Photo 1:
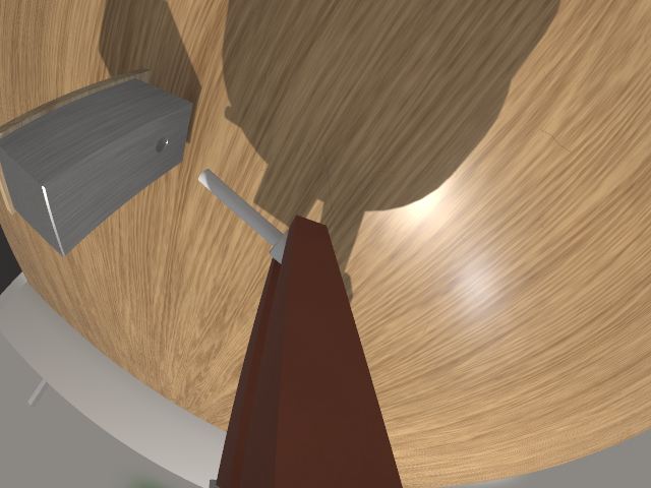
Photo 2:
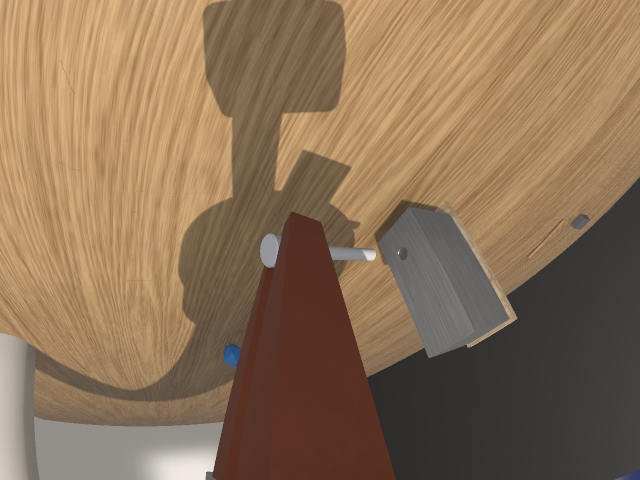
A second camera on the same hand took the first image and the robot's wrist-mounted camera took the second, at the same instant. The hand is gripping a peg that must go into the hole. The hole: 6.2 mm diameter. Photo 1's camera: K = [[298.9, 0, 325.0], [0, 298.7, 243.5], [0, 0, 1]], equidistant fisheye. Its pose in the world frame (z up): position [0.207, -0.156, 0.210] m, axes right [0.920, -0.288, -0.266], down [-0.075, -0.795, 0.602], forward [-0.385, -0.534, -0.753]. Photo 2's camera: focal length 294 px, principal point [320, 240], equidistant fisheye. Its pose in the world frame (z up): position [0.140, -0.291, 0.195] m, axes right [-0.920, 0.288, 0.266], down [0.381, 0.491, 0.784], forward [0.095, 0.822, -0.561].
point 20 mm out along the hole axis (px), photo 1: [203, 166]
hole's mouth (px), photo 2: [402, 253]
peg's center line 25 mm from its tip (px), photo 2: [329, 253]
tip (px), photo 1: [203, 174]
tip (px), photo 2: [371, 254]
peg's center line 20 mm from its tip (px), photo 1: [245, 211]
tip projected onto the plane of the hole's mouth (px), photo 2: [406, 255]
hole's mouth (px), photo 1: [161, 144]
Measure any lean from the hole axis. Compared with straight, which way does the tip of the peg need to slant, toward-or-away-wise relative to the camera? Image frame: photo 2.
Toward the camera
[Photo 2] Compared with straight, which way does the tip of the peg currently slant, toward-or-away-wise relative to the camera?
Away from the camera
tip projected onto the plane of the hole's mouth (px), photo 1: [158, 149]
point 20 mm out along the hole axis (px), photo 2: [371, 252]
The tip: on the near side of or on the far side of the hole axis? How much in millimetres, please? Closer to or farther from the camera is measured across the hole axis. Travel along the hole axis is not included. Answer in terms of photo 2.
2 mm to the near side
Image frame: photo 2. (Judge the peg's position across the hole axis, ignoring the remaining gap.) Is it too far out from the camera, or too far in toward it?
Too far in toward the camera, 2 mm.
